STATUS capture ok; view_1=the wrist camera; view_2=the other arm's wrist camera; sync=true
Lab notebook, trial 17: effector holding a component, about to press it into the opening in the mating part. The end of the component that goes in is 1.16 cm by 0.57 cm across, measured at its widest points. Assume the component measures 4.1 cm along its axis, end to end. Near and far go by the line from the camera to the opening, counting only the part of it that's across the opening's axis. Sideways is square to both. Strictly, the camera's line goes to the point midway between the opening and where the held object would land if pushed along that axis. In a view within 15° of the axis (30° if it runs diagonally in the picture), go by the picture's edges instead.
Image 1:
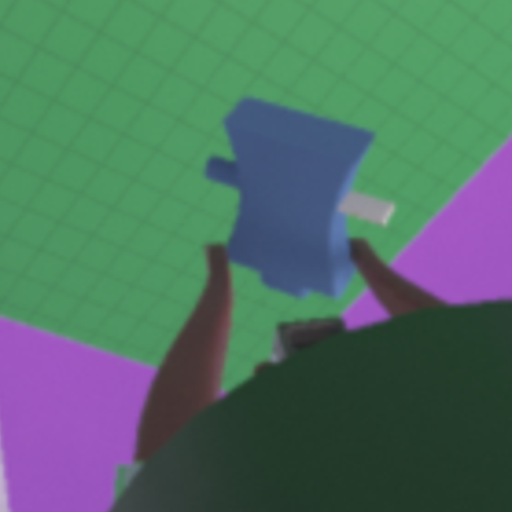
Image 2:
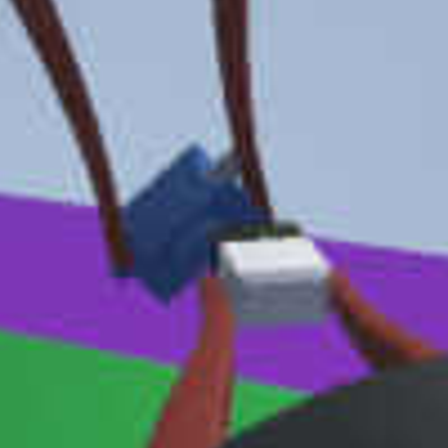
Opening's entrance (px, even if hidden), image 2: (253, 249)
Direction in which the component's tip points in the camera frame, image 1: [0.01, 0.73, 0.69]

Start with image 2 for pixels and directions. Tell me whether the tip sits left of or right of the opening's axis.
Left

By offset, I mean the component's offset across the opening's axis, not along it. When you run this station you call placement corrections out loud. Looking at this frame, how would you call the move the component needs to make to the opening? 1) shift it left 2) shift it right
2
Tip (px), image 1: (286, 284)

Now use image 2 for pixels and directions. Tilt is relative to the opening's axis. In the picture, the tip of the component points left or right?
right

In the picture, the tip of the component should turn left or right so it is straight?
left
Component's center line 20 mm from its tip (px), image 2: (183, 224)

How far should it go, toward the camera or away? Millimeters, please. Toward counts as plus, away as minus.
+1.4 mm

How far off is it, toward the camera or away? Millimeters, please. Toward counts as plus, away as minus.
-1.4 mm
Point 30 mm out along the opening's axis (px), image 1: (334, 239)
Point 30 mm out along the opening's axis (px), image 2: (221, 198)

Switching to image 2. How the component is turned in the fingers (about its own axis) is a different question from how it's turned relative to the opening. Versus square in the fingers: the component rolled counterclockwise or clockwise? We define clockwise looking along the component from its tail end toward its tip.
Clockwise
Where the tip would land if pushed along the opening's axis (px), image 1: (280, 322)

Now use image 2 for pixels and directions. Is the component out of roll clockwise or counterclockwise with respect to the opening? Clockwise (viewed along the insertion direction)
Clockwise

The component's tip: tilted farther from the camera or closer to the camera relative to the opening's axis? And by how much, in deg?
2° closer
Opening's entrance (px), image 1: (314, 335)
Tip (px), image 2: (204, 252)
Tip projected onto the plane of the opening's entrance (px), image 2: (216, 277)
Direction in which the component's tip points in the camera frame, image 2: [0.16, 0.35, -0.92]
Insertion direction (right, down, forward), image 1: [-0.04, 0.69, 0.72]
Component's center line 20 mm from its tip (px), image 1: (291, 213)
